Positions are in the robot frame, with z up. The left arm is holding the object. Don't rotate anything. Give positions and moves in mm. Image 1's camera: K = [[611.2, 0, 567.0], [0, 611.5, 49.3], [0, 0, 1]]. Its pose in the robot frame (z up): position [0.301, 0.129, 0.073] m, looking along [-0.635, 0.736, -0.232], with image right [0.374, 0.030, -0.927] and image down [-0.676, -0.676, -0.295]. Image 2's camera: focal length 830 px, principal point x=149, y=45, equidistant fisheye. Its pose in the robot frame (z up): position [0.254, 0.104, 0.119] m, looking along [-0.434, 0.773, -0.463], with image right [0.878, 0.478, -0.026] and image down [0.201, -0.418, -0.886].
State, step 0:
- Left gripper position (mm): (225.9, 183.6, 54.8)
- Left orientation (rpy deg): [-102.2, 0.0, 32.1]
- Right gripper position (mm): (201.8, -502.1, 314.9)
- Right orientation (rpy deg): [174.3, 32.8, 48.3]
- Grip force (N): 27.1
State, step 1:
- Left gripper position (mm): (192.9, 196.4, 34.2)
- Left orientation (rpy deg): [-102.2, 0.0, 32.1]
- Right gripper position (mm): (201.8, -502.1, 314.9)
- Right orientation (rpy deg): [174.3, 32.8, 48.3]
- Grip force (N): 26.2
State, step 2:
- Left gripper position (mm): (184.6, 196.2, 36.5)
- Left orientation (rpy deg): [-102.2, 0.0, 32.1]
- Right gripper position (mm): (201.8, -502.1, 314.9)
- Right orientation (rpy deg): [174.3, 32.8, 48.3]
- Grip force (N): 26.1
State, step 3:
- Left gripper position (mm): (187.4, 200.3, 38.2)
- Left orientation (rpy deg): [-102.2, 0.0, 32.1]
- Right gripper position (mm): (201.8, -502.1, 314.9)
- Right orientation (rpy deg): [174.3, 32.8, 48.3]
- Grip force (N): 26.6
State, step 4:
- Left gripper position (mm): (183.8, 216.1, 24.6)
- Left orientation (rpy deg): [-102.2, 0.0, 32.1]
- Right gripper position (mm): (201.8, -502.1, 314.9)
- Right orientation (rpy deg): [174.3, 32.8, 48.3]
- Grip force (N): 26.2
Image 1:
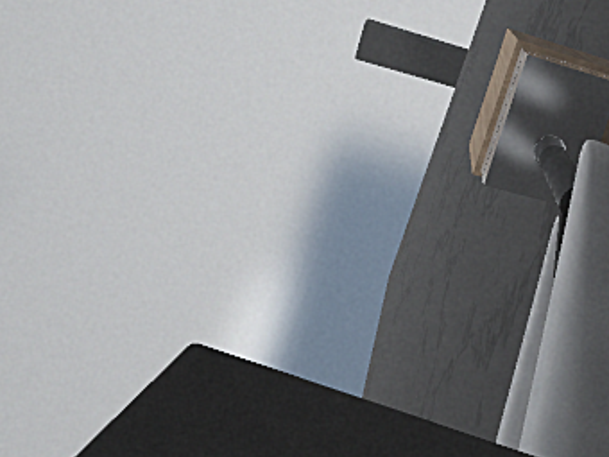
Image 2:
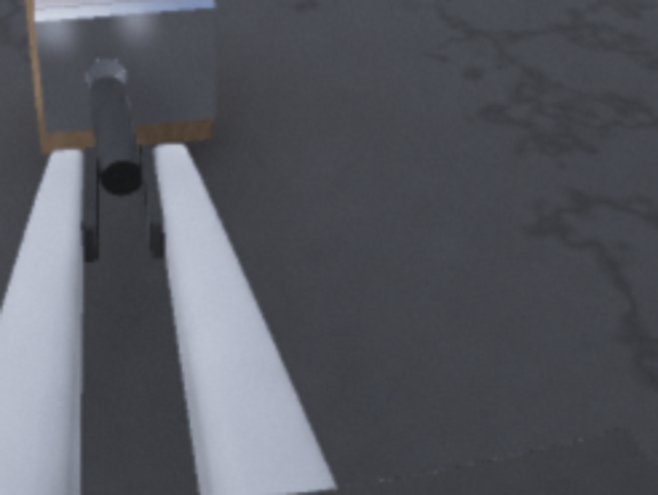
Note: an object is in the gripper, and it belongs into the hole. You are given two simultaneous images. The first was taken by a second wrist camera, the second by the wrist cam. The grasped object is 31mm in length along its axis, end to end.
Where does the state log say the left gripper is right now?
(183.8, 216.1, 24.6)

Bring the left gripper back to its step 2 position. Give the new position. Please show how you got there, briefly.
Now at (183.8, 216.1, 24.6)
Move by (0.8, -19.9, 11.9)
x: 183.8 + 0.8 = 184.6
y: 216.1 - 19.9 = 196.2
z: 24.6 + 11.9 = 36.5
Answer: (184.6, 196.2, 36.5)

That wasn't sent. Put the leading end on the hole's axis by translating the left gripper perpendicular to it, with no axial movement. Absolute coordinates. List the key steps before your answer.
Now at (183.8, 216.1, 24.6)
Move by (0.1, 0.1, 0.1)
x: 183.8 + 0.1 = 183.9
y: 216.1 + 0.1 = 216.2
z: 24.6 + 0.1 = 24.7
Answer: (183.9, 216.2, 24.7)
